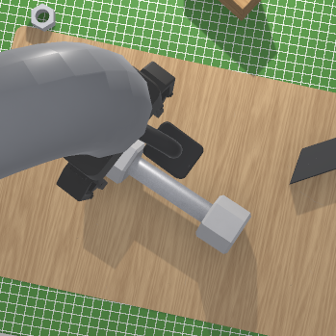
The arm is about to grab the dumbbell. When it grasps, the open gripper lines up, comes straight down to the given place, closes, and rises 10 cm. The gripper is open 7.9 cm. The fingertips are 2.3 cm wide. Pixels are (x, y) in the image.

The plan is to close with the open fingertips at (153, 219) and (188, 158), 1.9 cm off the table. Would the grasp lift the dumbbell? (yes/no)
yes
